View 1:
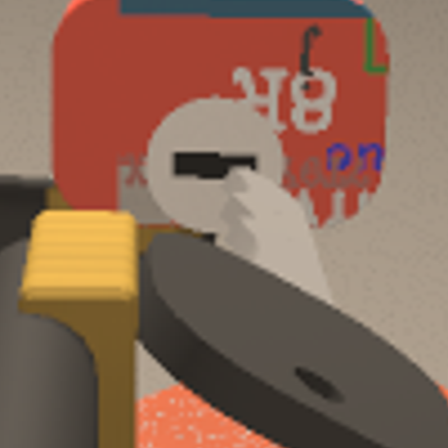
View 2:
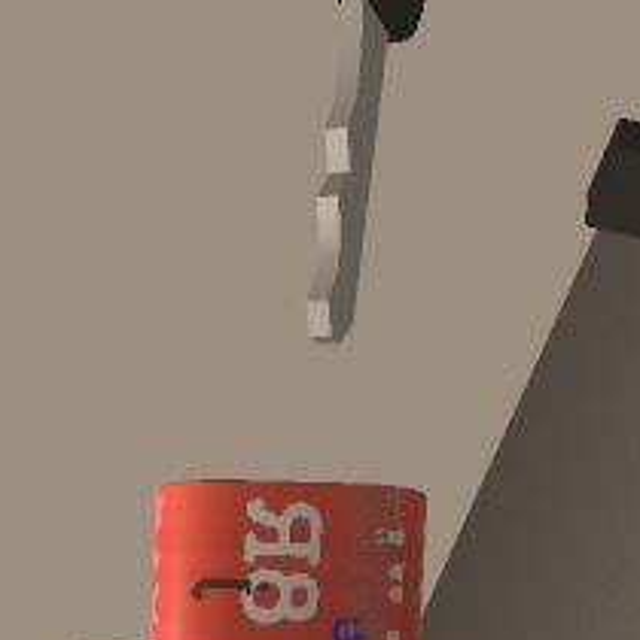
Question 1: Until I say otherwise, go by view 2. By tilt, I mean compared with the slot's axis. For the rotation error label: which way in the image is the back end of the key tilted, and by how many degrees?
Right, 4.1°

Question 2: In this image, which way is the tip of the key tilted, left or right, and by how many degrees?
Left, 4.1 degrees

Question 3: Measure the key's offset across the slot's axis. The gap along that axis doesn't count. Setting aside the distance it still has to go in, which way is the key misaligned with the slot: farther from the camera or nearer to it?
Farther

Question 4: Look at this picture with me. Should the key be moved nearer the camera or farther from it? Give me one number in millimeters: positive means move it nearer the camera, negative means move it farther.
+3.0 mm

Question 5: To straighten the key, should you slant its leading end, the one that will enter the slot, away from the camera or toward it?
away

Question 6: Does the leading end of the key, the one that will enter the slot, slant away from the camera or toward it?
toward

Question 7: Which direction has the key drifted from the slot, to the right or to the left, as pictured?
It has drifted to the left.

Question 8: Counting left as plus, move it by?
-2.0 mm

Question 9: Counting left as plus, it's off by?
2.0 mm
